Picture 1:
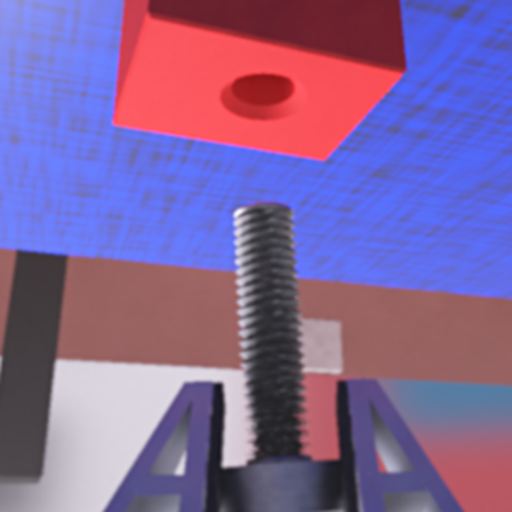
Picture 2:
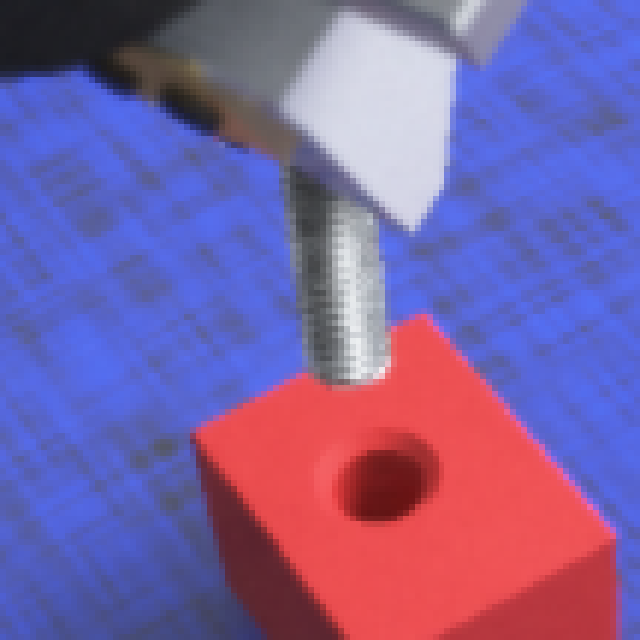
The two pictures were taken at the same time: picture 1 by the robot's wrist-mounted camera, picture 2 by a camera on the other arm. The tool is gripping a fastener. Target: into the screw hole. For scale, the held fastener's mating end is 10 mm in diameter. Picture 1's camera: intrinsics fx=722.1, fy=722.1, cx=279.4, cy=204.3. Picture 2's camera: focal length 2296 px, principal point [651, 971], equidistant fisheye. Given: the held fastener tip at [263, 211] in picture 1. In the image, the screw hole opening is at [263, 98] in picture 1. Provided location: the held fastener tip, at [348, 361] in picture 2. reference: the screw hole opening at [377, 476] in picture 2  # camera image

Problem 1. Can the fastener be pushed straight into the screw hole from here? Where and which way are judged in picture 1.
Not yet. Swing the fastener's tail end 3.1° left and 4.8° to the near side, pivoting on its tip. Move the fastener 1.8 mm to the far side. Then push it straight in.
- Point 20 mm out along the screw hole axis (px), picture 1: [263, 201]
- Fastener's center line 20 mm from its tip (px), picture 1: [271, 335]
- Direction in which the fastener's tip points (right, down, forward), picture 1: [-0.07, -0.94, 0.33]
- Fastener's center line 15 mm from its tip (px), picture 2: [336, 260]
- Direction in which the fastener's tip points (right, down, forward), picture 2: [-0.01, 0.53, 0.85]
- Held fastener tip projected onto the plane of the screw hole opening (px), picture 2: [368, 485]
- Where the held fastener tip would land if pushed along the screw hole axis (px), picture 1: [263, 92]
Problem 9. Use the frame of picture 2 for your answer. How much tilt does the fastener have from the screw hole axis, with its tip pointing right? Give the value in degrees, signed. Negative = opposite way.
-1.4
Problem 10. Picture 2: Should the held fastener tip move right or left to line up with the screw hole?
Right
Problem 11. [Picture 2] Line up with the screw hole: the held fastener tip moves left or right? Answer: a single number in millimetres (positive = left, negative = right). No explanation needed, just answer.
-1.3
